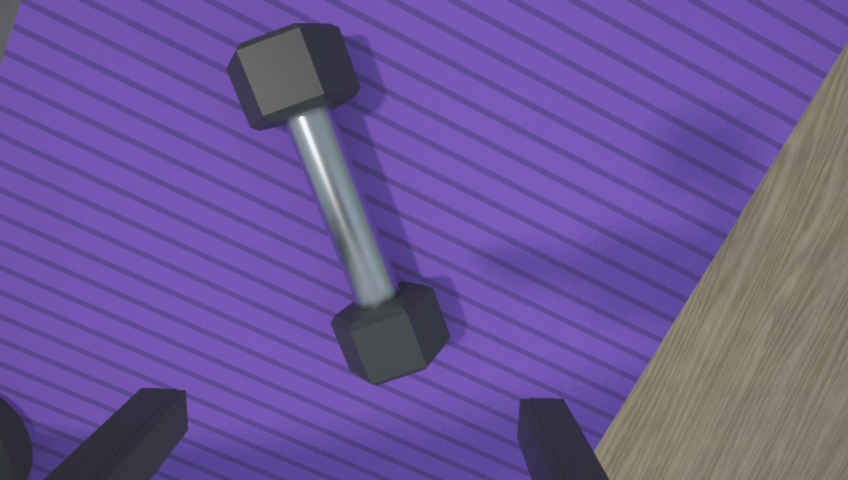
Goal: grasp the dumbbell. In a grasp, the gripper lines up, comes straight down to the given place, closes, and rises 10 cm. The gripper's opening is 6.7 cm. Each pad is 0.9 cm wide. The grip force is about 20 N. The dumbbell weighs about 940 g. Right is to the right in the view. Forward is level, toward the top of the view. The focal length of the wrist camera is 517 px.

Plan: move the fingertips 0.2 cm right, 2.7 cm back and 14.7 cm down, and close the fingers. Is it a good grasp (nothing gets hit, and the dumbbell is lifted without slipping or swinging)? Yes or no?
No

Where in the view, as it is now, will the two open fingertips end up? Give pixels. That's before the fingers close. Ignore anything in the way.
(325, 302) and (461, 306)

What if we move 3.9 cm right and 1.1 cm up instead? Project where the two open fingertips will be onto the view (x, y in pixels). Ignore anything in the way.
(380, 438) and (741, 447)

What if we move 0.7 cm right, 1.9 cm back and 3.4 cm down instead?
(272, 407) and (514, 413)
